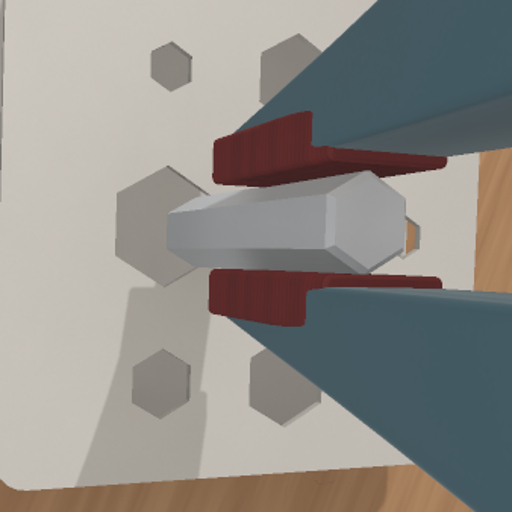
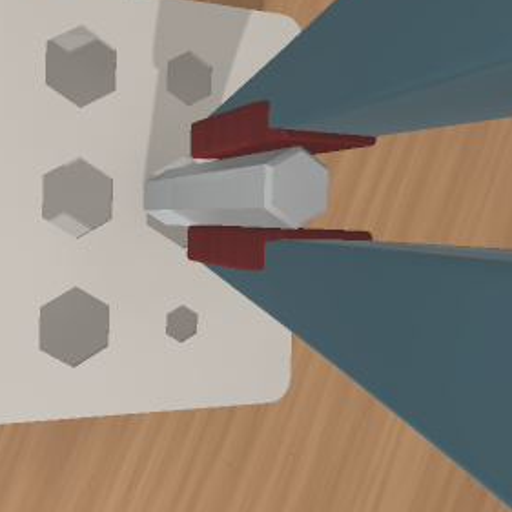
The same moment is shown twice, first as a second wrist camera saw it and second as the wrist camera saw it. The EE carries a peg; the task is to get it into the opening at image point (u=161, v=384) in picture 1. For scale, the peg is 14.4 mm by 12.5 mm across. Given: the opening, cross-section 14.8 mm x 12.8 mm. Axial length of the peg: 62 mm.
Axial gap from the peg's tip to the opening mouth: 0.2 mm
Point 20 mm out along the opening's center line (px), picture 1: [198, 402]
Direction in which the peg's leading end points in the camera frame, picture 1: [-0.32, -0.04, 0.95]
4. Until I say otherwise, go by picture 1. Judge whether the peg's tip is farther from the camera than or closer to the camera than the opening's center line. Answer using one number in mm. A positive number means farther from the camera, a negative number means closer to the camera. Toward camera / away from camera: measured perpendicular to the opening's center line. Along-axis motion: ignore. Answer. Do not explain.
0.4
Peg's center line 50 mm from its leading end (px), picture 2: [264, 189]
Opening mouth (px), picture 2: [189, 78]
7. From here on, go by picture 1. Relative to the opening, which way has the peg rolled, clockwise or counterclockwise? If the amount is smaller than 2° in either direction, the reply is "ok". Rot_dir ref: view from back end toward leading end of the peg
ok
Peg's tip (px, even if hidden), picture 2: [165, 197]
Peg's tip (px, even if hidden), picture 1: [193, 232]
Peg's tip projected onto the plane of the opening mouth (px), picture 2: [165, 197]
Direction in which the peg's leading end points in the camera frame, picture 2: [-0.32, -0.03, 0.95]
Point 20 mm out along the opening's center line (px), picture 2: [224, 60]
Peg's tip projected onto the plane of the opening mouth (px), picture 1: [192, 232]
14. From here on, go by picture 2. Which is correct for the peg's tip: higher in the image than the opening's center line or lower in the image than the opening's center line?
Lower
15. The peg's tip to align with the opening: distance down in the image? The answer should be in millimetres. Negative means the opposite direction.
-27.9
